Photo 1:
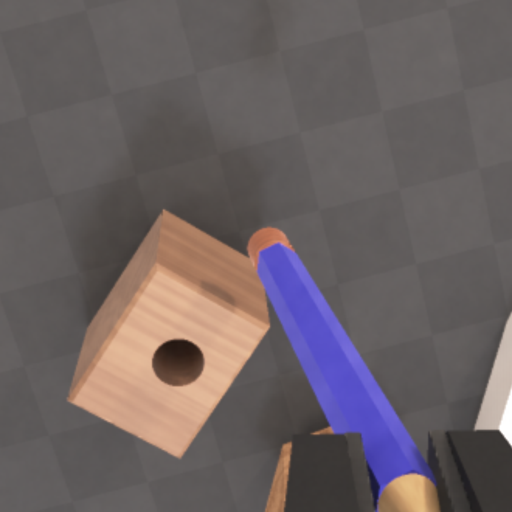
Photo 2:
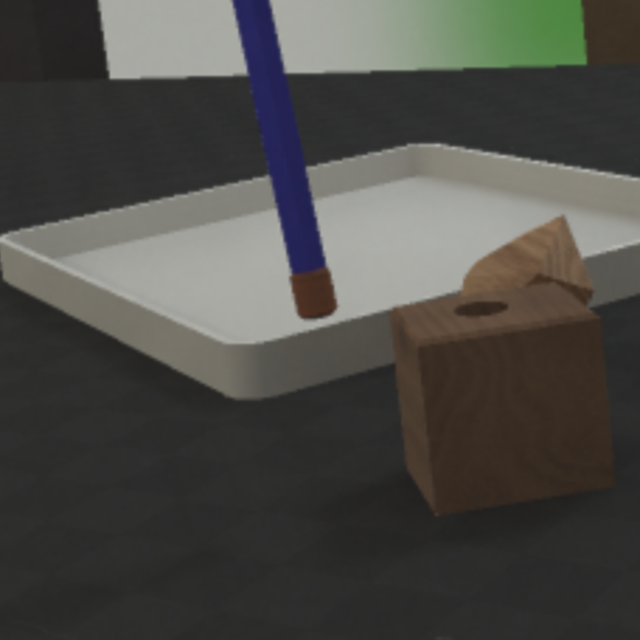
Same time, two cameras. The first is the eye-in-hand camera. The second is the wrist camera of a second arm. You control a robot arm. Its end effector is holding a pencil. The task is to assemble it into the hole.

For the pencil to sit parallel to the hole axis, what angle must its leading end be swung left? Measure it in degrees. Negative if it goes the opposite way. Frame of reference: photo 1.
-7
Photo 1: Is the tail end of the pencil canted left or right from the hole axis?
right
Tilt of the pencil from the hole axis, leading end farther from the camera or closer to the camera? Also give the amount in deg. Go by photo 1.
farther, 1°
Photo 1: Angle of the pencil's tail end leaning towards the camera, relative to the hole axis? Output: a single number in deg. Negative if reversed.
+1
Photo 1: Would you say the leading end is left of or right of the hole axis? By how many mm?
right, 18.6 mm
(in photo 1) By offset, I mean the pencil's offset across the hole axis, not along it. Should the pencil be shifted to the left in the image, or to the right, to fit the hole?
It should be shifted to the left.
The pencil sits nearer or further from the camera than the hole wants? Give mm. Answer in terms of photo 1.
Nearer, 25.9 mm.
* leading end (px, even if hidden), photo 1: (267, 245)
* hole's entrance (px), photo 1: (178, 362)
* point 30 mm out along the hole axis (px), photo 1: (173, 445)
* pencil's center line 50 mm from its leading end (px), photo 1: (330, 360)
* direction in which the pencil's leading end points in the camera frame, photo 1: [-0.20, -0.23, 0.95]
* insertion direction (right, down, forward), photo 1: [-0.07, -0.25, 0.97]
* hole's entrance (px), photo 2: (480, 308)
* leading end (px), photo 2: (318, 316)
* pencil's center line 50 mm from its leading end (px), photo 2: (264, 63)
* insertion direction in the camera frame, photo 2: [0.12, 0.97, 0.19]
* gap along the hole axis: 3.2 mm
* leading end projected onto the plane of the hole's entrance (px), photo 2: (320, 332)
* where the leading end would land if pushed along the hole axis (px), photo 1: (266, 239)
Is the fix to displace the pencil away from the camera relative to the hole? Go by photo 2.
Yes
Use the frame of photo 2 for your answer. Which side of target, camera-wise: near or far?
Near.
